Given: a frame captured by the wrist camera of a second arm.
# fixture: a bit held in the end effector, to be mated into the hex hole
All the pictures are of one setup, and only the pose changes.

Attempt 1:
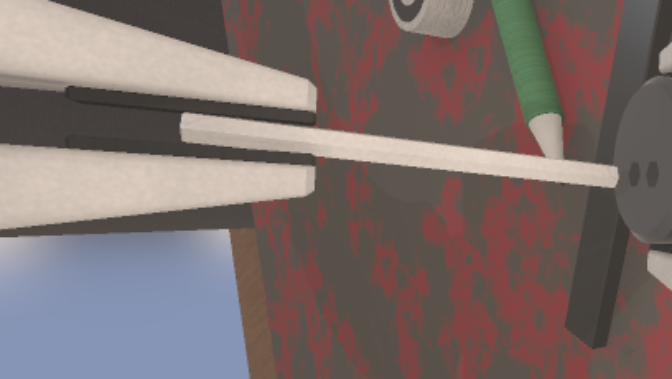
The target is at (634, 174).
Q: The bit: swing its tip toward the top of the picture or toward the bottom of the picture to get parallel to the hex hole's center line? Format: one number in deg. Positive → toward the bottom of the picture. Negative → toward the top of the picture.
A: -2
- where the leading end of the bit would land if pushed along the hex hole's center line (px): (630, 178)

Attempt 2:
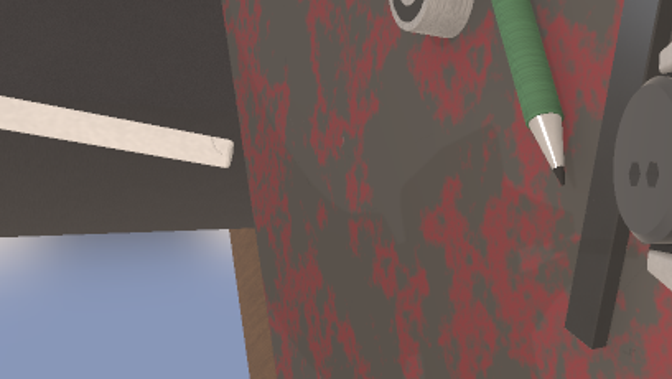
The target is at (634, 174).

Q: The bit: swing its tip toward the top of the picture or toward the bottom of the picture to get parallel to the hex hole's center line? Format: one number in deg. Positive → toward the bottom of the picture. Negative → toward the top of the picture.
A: -8
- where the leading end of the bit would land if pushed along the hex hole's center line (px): (629, 183)

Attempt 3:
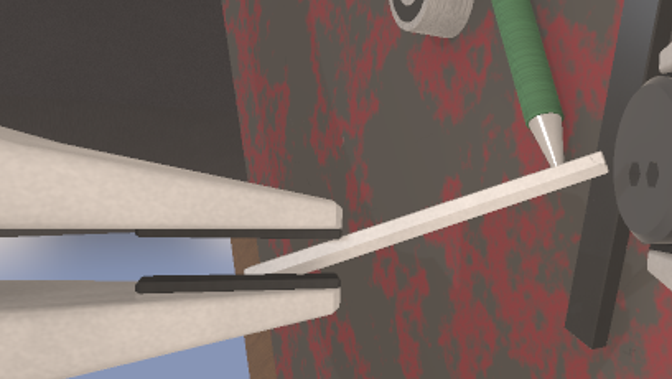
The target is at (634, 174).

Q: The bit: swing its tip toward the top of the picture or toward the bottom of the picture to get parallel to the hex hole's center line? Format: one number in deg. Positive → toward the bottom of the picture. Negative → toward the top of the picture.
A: 23
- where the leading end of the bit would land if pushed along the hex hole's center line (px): (639, 164)
